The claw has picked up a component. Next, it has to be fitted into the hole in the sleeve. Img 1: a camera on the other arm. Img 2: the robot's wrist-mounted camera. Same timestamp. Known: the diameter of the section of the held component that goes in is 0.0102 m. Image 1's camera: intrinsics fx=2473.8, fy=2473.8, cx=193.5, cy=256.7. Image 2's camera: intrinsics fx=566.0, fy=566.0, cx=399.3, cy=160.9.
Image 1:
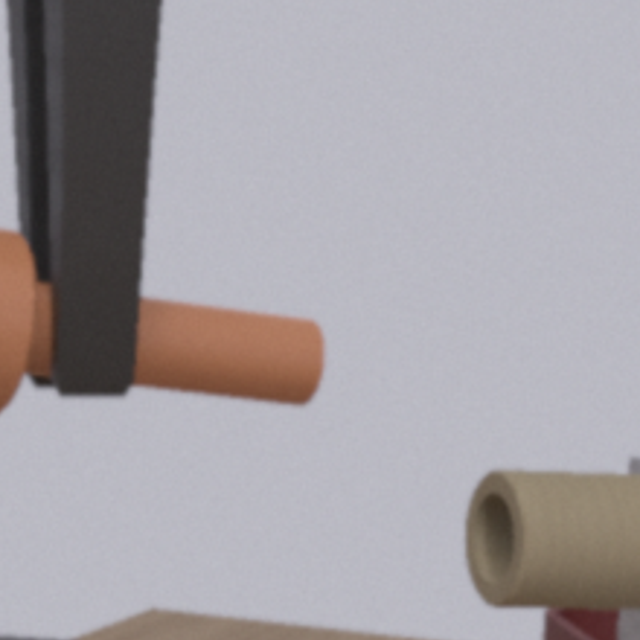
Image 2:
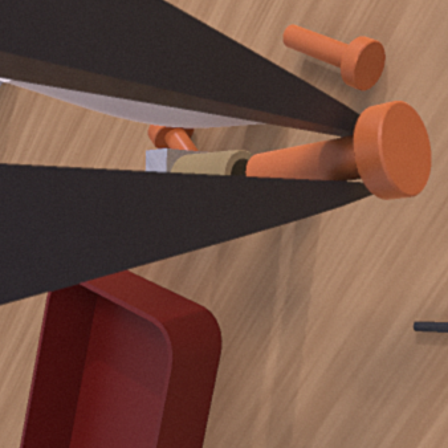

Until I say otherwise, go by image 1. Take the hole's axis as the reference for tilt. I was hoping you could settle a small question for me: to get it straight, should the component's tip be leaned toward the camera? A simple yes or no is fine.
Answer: Yes
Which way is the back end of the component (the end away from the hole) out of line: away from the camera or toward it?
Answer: Toward it
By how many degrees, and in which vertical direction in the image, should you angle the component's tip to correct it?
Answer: 4° up
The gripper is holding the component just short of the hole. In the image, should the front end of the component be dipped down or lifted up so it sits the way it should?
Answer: up
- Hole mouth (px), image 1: (493, 538)
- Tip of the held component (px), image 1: (304, 362)
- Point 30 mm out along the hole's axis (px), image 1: (259, 533)
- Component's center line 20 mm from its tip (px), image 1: (147, 342)
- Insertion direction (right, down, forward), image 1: [0.94, 0.06, 0.33]
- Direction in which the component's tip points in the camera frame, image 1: [0.91, 0.13, 0.40]
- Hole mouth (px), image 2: (243, 176)
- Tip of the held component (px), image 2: (261, 173)
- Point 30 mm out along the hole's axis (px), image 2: (323, 171)
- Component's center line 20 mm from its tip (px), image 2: (321, 163)
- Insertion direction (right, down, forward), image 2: [-0.88, 0.06, 0.47]
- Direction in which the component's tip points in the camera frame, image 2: [-0.84, 0.13, 0.53]
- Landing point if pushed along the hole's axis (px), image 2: (192, 178)
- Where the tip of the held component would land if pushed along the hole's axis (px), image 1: (499, 371)
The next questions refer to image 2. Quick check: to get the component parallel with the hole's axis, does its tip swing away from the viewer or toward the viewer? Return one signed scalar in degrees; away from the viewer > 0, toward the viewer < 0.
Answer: -4
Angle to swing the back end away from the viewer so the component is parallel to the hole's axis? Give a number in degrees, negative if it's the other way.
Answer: 4
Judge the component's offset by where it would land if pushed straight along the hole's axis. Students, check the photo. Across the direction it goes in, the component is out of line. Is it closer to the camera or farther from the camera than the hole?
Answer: Closer
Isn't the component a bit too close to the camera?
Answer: Yes
